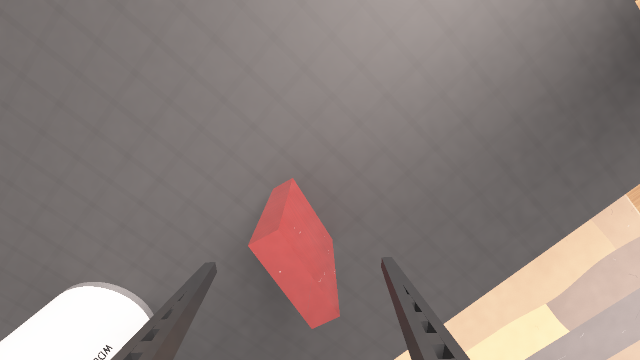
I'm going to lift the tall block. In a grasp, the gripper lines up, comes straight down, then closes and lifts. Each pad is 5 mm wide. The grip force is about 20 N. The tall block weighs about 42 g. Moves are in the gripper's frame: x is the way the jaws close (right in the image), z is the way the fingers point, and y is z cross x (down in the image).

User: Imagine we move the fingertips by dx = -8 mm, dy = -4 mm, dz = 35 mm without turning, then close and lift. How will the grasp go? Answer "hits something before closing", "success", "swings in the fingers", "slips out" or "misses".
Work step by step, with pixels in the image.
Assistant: Open fingertips: (223, 220) and (351, 216)
Their height above the table: 27 mm
Way in: clear.
The fingers overlap it by 37 mm from their tips.
Width at the pads: 20 mm
Once gripped, the pads press on it head-on.
Weight: about 42 g
Center of mass: (300, 241), 13 mm horizontally from the middle of where it's gripped
The pads can hold that.
Answer: success

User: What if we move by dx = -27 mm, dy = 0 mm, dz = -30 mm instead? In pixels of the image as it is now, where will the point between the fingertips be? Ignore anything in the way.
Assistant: (206, 326)

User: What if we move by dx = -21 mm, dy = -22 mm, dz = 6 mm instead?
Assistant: (246, 211)

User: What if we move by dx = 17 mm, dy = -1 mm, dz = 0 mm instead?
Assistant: (338, 261)

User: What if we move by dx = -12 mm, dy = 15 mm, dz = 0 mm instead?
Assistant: (274, 294)

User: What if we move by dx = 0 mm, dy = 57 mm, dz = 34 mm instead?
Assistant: (307, 310)
